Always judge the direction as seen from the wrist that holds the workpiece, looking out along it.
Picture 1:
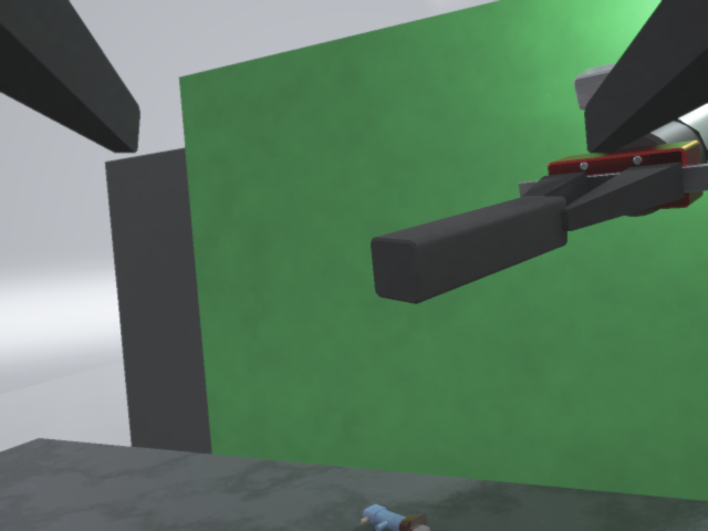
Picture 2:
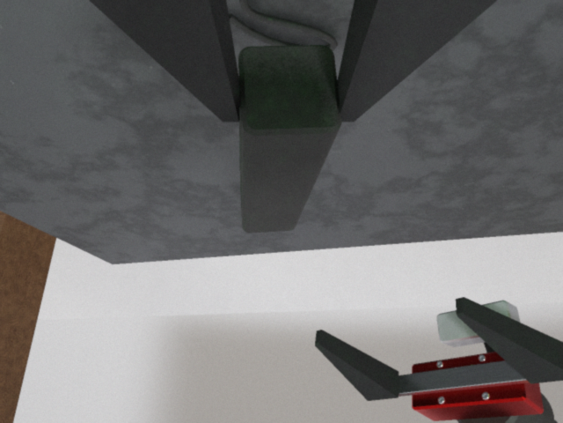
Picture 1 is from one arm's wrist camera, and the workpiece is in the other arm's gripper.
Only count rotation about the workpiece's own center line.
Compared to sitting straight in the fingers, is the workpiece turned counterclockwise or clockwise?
Counterclockwise
